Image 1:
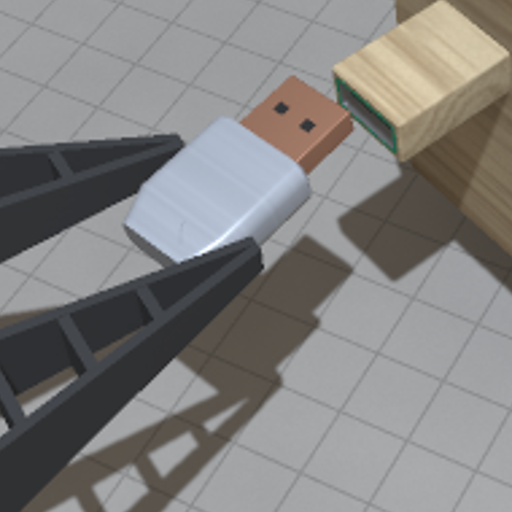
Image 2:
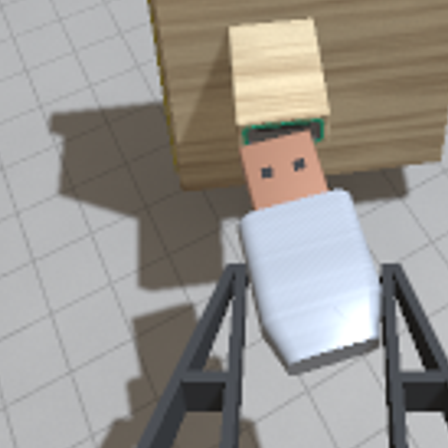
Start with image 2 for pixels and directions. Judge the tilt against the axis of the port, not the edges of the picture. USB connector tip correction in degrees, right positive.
8

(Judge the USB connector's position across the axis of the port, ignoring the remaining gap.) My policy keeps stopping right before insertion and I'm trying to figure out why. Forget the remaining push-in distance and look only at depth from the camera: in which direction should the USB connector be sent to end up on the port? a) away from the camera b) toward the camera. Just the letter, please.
a

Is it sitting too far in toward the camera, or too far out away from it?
Too far in toward the camera

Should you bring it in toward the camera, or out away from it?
Out away from it

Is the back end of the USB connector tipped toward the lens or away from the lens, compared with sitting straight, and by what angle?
Away from the lens, 5°

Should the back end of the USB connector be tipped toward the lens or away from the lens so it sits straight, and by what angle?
Toward the lens, 5°

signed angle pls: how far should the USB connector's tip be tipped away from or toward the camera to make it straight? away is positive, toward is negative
+5°

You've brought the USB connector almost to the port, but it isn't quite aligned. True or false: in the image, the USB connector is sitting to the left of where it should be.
True

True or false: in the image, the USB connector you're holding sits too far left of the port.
True
